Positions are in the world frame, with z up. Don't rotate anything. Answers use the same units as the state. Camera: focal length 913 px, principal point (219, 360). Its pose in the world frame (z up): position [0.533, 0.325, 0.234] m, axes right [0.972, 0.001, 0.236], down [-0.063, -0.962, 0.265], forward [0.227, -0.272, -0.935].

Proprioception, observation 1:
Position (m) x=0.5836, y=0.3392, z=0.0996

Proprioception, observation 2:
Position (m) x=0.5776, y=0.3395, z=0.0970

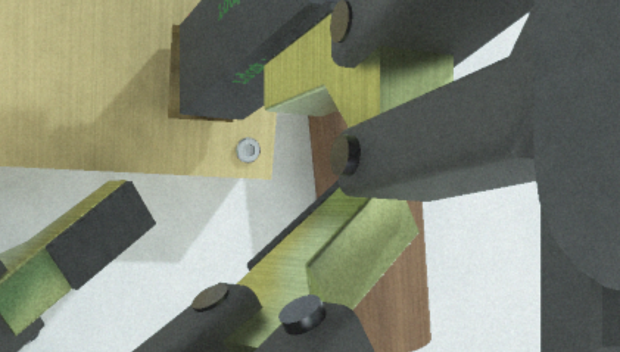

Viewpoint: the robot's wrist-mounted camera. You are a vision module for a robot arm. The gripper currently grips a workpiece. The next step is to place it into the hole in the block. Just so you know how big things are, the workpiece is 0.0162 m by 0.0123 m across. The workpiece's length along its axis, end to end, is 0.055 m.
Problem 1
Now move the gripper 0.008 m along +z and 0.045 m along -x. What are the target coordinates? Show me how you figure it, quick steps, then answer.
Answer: Now at x=0.5776, y=0.3395, z=0.0970
Move by x=-0.0450, y=0.0000, z=0.0080
x: 0.5776 - 0.0450 = 0.5326
y: 0.3395 + 0.0000 = 0.3395
z: 0.0970 + 0.0080 = 0.1050
So: x=0.5326, y=0.3395, z=0.1050
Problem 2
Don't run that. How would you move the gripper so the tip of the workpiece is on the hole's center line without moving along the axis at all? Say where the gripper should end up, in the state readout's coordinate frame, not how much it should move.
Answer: x=0.5774, y=0.3395, z=0.0970
